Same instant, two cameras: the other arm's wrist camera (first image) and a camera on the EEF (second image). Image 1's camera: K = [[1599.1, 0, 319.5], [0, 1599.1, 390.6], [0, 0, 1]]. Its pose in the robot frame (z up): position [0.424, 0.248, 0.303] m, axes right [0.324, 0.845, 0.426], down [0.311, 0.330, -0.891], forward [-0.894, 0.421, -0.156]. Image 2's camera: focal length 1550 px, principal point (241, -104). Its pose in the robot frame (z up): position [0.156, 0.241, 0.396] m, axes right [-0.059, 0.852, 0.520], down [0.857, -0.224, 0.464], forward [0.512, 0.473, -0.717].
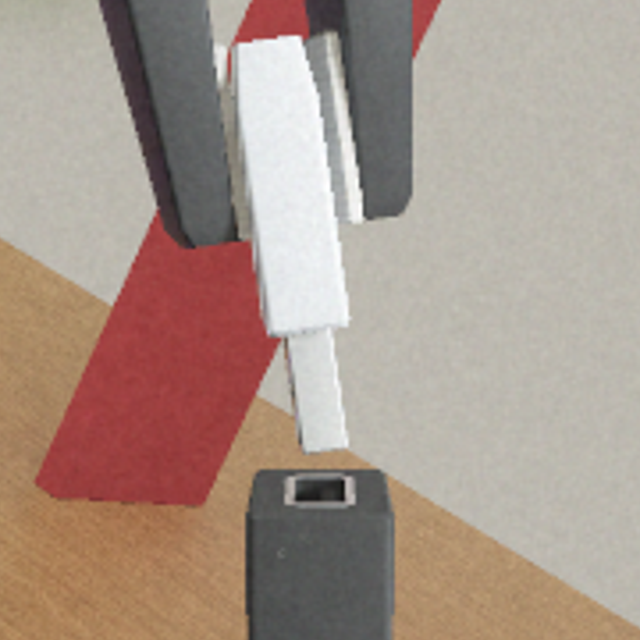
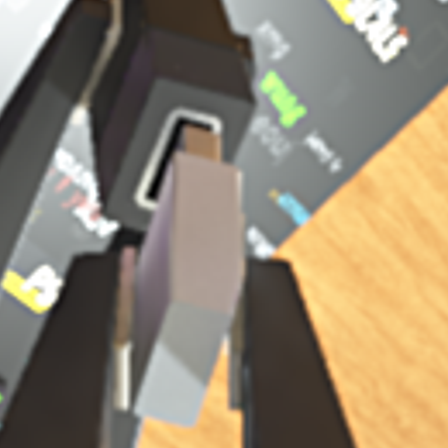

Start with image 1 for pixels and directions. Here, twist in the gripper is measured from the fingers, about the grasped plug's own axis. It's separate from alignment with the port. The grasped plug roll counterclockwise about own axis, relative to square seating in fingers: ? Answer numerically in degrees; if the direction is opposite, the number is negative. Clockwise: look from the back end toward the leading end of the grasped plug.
-15

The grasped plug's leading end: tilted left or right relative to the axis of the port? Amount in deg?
right, 8°

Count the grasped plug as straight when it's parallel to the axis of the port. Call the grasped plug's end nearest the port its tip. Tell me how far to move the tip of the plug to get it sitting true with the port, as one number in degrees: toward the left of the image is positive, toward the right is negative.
8°

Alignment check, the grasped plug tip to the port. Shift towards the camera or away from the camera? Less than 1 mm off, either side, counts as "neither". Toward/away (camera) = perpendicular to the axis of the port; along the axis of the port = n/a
towards

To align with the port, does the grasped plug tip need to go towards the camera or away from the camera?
towards
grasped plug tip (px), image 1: (321, 441)
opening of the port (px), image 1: (319, 490)
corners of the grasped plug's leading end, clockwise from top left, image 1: (296, 435), (339, 429), (348, 448), (302, 455)
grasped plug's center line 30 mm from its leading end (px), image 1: (278, 143)
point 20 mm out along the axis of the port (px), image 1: (319, 290)
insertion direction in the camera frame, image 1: [0.00, 0.99, 0.15]
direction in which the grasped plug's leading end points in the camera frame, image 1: [0.14, 0.98, 0.14]
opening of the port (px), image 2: (178, 162)
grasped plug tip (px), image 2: (188, 171)
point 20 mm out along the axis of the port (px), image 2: (198, 253)
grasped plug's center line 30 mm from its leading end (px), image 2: (184, 310)
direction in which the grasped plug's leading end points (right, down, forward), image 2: [-0.02, -0.31, 0.95]
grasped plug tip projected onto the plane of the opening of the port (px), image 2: (184, 151)
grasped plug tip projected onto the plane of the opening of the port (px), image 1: (321, 487)

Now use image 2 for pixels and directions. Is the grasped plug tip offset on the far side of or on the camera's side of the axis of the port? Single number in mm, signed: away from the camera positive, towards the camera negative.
-1

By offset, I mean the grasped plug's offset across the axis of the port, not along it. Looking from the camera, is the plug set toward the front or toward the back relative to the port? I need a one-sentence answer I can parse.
It is set toward the front.
